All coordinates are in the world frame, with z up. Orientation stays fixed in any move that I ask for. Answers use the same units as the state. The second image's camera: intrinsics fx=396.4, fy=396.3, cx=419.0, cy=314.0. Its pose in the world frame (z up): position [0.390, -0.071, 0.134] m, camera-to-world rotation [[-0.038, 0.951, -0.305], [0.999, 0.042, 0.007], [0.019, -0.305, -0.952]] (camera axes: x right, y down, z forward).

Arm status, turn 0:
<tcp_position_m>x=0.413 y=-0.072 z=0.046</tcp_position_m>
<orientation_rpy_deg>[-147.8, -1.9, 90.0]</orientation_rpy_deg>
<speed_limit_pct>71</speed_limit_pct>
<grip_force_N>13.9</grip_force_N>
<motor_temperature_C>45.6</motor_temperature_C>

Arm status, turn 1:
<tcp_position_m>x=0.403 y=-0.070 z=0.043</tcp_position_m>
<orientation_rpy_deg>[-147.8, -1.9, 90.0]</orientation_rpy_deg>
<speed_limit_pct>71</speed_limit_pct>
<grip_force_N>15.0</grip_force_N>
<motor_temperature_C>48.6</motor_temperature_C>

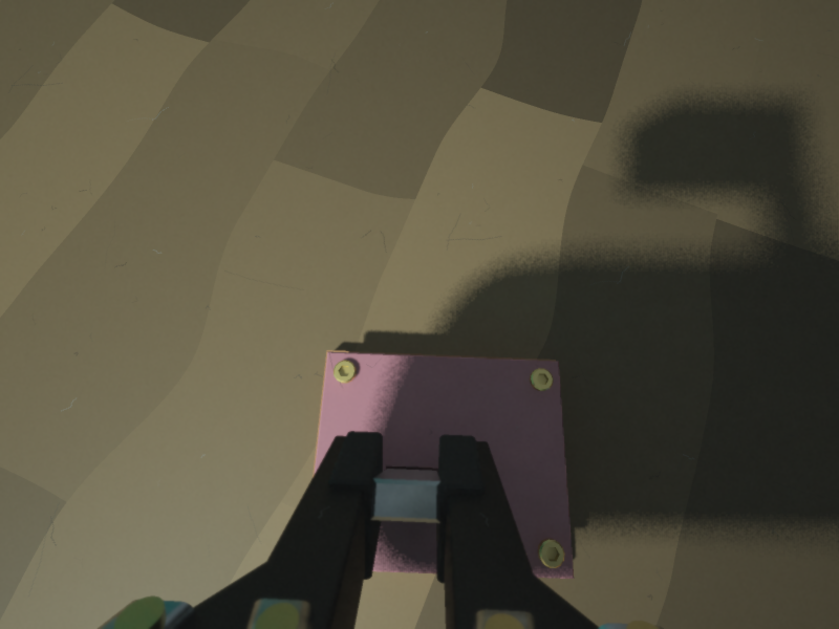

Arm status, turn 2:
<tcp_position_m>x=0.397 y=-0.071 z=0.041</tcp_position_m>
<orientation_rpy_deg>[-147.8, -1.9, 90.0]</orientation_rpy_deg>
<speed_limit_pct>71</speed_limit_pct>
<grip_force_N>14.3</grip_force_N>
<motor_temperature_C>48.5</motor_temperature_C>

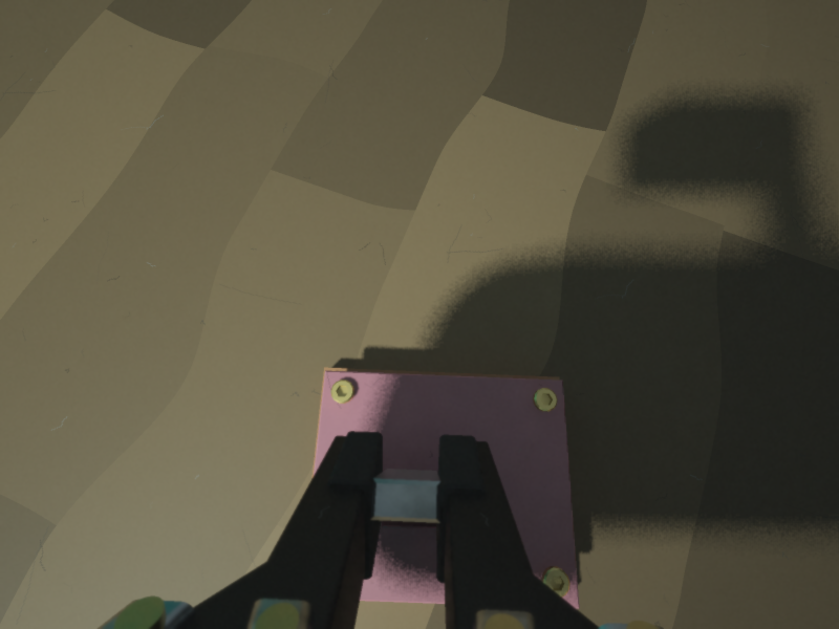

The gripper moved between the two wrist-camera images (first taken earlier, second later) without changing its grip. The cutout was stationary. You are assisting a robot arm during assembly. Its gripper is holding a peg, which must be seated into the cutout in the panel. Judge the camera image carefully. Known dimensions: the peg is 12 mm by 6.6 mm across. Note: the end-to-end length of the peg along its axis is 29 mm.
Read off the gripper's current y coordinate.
-0.071 m
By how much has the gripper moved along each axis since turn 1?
x=-0.006 y=-0.001 z=-0.002
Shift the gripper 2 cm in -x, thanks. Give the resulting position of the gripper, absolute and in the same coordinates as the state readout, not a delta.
x=0.377 y=-0.071 z=0.041
